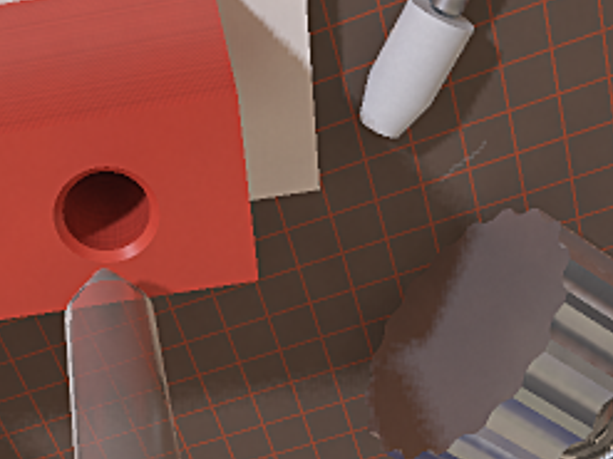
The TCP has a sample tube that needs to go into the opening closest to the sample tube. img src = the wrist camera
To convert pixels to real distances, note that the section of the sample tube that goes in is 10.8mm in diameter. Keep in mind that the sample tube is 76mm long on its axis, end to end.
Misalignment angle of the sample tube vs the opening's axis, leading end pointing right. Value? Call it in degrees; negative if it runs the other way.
-3.5

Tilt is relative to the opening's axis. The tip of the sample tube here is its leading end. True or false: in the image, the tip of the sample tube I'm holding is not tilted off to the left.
False

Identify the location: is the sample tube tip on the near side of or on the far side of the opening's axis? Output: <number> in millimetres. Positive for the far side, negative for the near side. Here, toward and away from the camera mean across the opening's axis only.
5.8

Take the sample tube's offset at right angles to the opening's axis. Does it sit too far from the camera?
Yes.

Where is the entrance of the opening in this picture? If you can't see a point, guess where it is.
x=106, y=216

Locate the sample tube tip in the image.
x=104, y=277

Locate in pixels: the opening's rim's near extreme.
x=106, y=175

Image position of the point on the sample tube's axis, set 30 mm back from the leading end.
x=122, y=419

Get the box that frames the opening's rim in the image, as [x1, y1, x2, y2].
[62, 175, 150, 254]

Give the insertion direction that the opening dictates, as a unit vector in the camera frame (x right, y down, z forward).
[0.00, -0.62, 0.79]

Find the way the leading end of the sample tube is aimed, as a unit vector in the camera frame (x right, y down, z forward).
[-0.07, -0.62, 0.78]

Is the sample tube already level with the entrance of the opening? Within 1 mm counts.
no
